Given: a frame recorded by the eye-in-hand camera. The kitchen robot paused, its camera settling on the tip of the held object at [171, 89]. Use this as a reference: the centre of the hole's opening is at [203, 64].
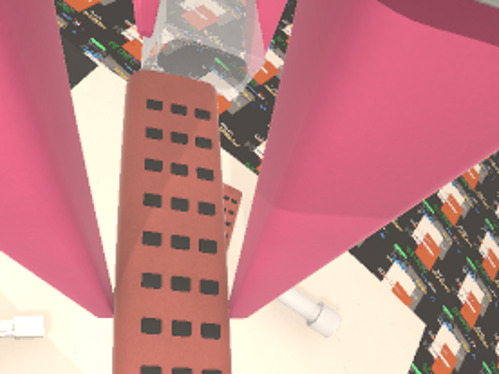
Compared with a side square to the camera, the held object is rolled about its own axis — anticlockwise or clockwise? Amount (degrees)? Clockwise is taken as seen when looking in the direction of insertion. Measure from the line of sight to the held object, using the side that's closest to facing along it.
clockwise, 16.9°
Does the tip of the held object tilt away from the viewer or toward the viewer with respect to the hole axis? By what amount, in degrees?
toward, 1.3°
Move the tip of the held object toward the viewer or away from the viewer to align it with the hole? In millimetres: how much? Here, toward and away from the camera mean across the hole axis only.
away, 2.8 mm
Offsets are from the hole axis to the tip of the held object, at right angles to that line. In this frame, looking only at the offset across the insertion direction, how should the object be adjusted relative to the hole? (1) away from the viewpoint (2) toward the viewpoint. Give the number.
1
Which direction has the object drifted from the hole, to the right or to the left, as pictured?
It has drifted to the left.
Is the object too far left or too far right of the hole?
left
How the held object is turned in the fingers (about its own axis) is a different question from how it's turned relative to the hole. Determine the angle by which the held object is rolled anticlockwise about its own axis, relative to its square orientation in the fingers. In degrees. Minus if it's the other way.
-16.7
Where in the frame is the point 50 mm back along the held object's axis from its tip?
[171, 209]
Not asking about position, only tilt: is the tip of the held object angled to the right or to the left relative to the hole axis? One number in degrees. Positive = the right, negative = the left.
-0.6
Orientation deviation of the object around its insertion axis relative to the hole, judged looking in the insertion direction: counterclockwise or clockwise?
counterclockwise
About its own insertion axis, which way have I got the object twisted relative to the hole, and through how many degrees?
Counterclockwise, through 6.2 degrees.
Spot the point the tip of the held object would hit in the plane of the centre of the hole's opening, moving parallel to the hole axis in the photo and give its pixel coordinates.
[171, 59]
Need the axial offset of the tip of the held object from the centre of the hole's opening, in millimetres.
16.6 mm
